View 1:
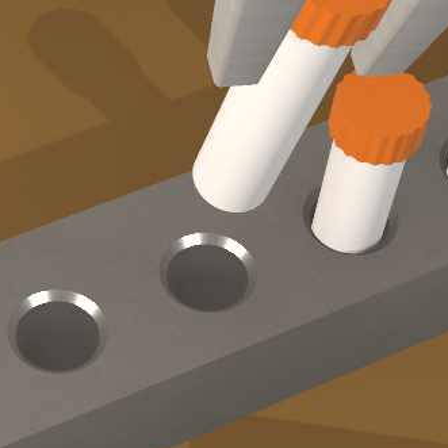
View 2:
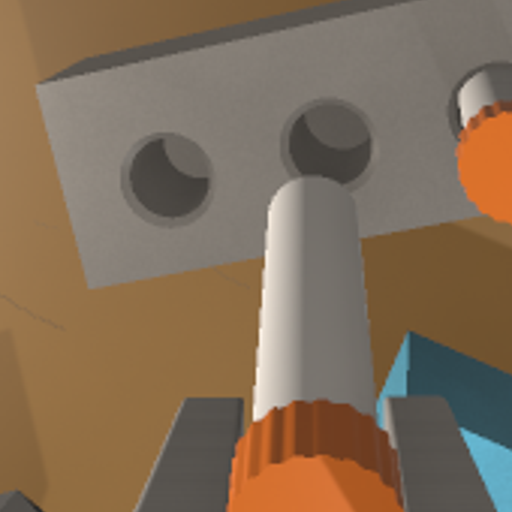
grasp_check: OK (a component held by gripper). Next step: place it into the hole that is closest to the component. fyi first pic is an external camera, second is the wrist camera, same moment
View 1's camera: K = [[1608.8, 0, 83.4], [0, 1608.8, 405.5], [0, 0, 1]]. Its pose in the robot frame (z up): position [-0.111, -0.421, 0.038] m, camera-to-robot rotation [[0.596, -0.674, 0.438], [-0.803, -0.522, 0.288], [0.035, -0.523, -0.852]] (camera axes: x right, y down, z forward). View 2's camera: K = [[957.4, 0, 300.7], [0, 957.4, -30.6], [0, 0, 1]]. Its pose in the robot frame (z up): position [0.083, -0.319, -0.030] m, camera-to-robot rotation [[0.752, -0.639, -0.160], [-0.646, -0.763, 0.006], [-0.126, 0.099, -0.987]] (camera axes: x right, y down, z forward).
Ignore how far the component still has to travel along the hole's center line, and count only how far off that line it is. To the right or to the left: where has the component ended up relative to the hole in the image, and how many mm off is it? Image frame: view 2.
To the right, 0.8 mm
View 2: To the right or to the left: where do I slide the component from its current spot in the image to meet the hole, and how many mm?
To the left, 0.8 mm
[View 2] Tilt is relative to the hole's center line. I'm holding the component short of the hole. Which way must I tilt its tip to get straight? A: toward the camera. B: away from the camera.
B
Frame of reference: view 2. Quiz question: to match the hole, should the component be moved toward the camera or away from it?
Toward it
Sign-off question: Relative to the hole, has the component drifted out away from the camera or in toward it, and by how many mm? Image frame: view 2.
Out away from the camera, 1.6 mm
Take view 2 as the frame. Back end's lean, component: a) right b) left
a
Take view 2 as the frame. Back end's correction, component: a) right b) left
b
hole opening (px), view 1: (208, 272)
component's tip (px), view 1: (229, 180)
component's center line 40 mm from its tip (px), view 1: (307, 31)
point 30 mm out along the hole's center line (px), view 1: (227, 160)
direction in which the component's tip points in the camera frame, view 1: [-0.19, 0.39, 0.90]
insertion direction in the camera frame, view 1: [-0.03, 0.52, 0.85]
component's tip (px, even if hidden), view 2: (313, 213)
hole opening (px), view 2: (329, 147)
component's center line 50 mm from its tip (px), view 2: (315, 490)
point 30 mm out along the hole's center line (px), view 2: (308, 208)
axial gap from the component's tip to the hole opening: 27.0 mm
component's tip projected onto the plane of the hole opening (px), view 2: (331, 157)
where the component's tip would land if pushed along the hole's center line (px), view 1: (212, 280)
